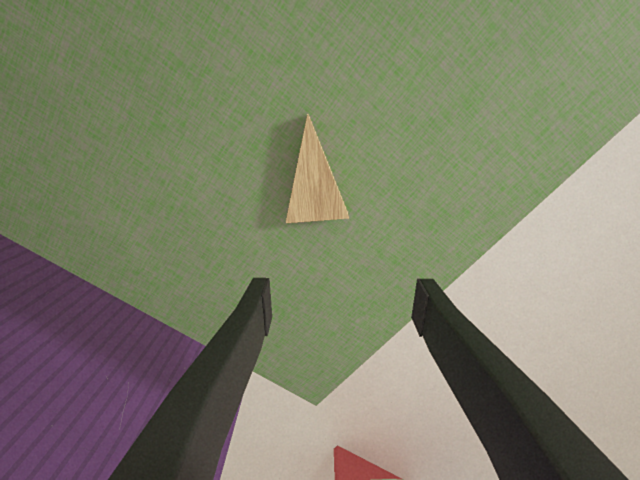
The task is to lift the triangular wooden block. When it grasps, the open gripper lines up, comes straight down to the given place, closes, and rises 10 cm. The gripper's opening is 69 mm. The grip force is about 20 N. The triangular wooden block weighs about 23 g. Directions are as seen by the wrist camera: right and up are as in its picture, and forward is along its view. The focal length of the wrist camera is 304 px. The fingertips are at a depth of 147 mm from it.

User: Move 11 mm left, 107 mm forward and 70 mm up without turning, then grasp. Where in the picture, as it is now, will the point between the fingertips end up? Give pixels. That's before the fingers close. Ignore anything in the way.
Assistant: (320, 190)

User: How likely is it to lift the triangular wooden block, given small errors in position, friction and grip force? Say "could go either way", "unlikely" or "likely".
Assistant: likely

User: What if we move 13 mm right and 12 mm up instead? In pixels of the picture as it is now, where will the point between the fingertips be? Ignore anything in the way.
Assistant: (370, 272)

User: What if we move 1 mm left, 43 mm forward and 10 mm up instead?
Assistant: (336, 269)

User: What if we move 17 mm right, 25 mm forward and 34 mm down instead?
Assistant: (369, 348)

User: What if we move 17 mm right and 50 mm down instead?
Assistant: (377, 401)
